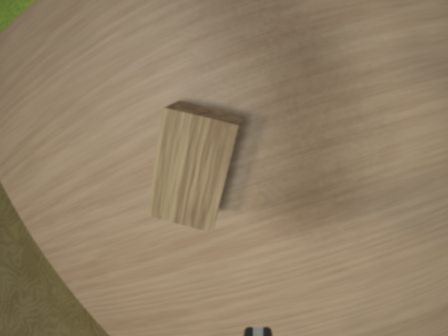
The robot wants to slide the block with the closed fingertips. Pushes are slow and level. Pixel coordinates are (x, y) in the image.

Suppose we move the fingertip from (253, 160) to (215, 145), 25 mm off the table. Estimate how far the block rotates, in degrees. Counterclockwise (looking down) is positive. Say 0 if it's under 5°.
19
